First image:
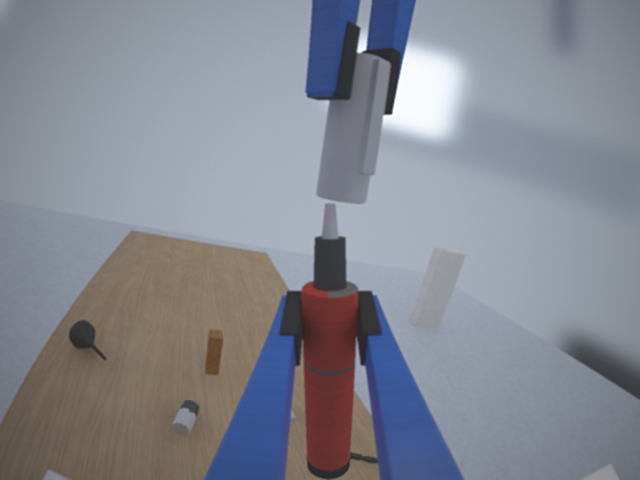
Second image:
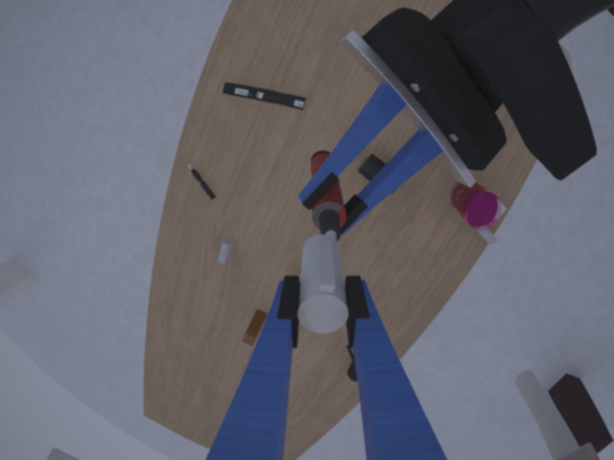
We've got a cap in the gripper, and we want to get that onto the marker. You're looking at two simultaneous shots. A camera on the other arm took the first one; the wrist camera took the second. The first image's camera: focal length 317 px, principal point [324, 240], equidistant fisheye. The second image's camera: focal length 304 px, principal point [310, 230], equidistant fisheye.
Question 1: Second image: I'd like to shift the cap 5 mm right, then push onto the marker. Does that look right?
Not yet. Tilt the cap's tail end 10° farther from the camera, pivoting on its leading end. Then make that move, and push it straight on.
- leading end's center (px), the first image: [341, 198]
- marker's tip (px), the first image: [330, 203]
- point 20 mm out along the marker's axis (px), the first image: [330, 136]
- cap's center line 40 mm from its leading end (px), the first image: [359, 71]
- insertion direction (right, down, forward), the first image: [0.00, 0.99, 0.16]
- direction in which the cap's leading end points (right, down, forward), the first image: [-0.14, 0.95, 0.27]
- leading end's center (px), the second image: [321, 250]
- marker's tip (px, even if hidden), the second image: [332, 248]
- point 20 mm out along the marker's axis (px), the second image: [335, 279]
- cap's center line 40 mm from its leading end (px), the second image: [322, 307]
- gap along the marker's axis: 1 mm
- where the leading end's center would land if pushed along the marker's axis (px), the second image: [321, 248]
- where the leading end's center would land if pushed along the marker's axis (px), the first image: [341, 203]
